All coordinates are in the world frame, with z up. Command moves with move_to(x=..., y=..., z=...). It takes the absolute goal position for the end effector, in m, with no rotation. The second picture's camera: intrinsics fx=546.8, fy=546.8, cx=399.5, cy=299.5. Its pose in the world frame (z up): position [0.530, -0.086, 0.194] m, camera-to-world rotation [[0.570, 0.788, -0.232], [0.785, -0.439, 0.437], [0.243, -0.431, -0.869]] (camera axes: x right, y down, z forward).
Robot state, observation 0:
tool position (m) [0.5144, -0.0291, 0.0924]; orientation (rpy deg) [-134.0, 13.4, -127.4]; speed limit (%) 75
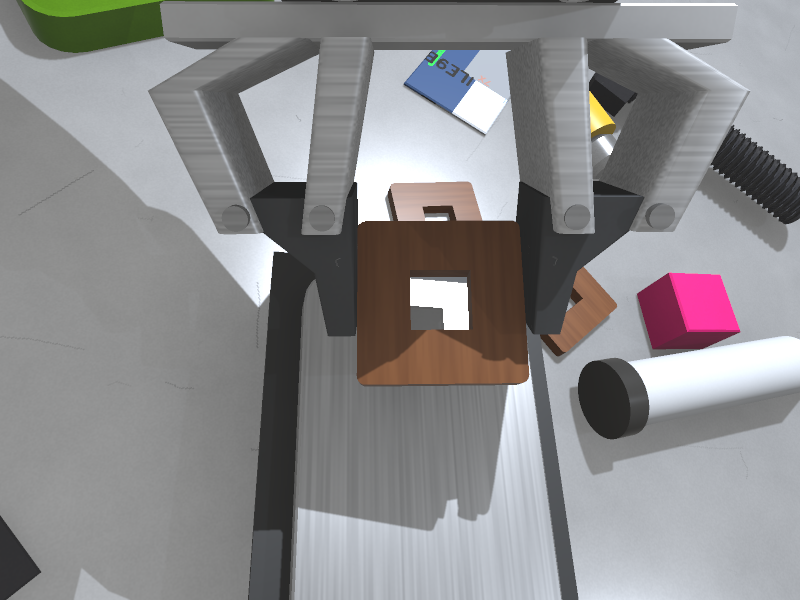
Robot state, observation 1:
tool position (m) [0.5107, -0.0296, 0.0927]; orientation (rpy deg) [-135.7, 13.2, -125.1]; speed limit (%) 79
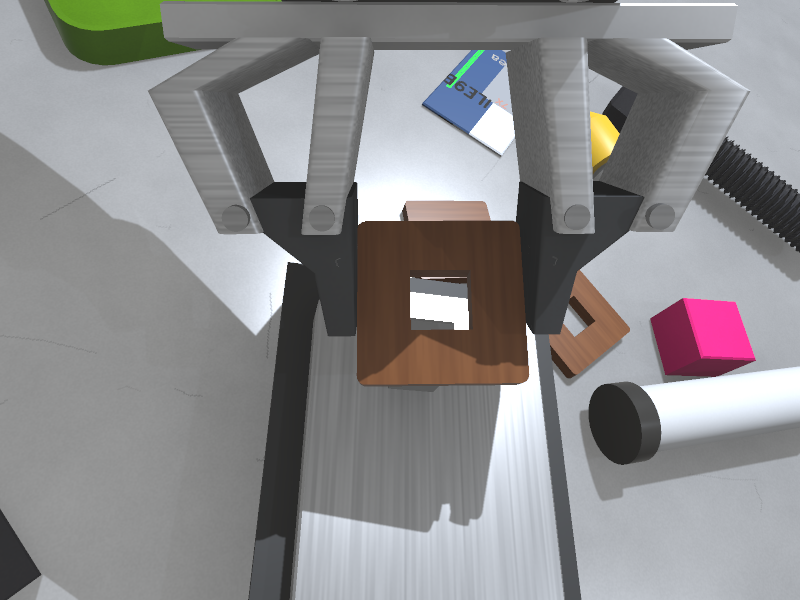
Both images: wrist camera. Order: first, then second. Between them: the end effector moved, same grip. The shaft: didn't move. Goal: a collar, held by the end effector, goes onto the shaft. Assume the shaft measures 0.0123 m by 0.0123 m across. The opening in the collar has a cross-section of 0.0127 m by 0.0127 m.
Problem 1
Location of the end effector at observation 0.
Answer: [0.5144, -0.0291, 0.0924]
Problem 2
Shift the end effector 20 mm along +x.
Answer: move_to(x=0.5307, y=-0.0296, z=0.0927)
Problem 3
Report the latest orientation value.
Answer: [-135.7, 13.2, -125.1]
